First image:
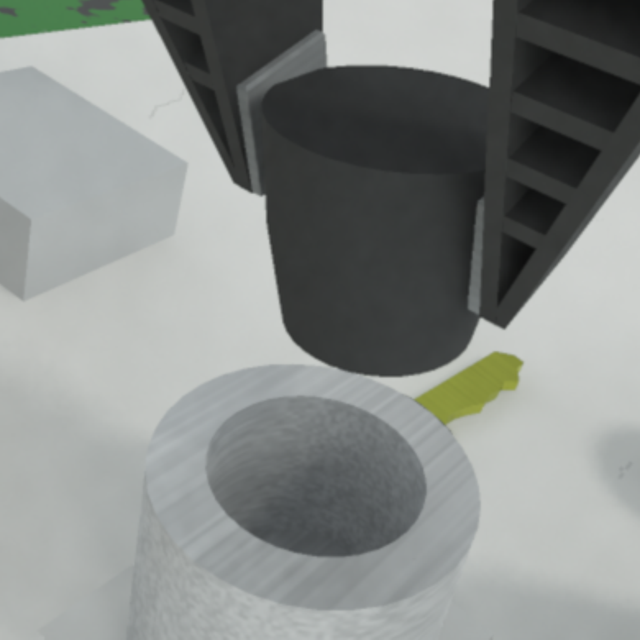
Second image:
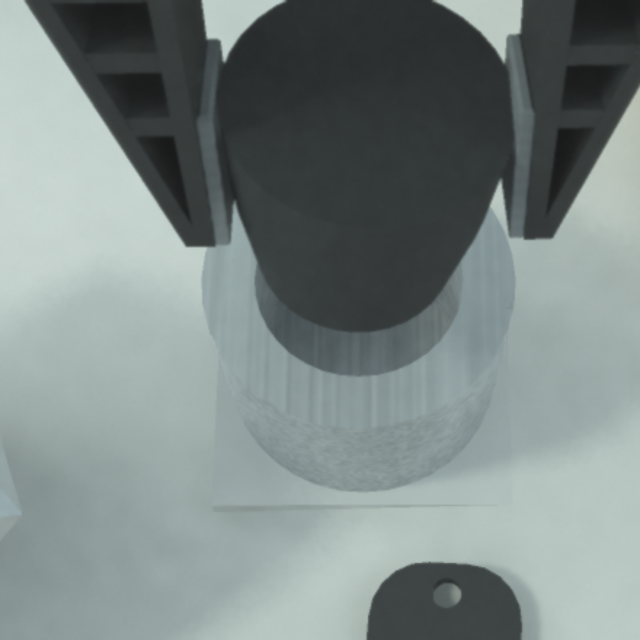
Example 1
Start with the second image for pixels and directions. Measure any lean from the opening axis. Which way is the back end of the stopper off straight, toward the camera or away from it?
Away from the camera, by 5°.
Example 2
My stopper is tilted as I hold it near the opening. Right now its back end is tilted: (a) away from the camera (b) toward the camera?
a
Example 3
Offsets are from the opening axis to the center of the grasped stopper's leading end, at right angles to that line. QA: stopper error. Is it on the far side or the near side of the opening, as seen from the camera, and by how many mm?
Near side, 5 mm
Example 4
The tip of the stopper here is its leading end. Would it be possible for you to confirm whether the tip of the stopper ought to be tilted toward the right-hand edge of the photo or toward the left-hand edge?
It ought to be tilted toward the right-hand edge.
